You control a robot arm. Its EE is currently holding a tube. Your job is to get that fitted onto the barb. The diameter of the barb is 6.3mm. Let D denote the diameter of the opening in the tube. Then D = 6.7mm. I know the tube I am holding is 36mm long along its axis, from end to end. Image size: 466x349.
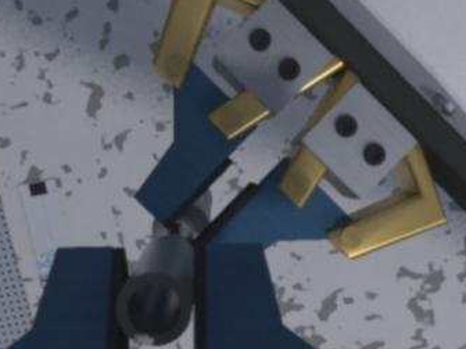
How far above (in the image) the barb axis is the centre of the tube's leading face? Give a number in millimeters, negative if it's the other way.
0.9
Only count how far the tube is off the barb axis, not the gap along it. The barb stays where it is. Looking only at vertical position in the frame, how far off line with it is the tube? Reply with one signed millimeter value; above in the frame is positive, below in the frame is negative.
+0.9 mm
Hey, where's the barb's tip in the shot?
[175, 246]
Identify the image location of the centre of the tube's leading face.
[169, 263]
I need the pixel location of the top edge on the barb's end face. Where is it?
[175, 233]
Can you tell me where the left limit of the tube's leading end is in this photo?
[140, 263]
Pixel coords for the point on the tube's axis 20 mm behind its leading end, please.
[161, 285]
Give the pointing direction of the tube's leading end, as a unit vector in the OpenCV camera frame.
[-0.01, -0.15, 0.99]
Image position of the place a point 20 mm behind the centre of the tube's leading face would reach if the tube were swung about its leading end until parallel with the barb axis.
[161, 285]
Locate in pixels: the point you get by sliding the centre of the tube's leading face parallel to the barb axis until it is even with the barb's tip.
[176, 241]
